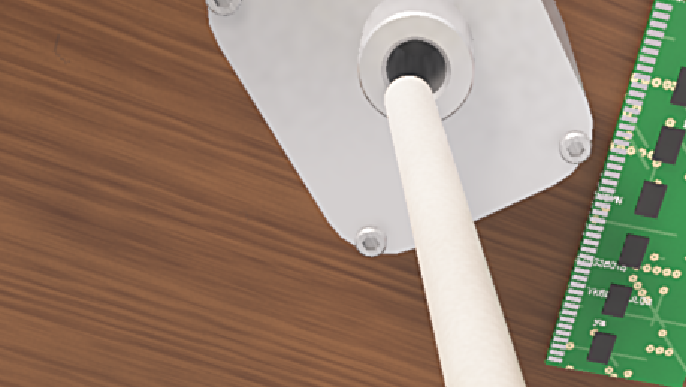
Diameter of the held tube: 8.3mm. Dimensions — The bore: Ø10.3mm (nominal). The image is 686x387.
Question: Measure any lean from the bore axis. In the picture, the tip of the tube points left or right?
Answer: left

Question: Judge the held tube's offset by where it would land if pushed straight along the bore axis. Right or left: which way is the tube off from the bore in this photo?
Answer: It's off to the left.

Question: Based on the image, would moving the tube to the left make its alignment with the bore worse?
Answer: Yes

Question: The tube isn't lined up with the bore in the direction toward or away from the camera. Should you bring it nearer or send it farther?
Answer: Nearer

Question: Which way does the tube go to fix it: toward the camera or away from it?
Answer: Toward the camera, 4.5 mm.
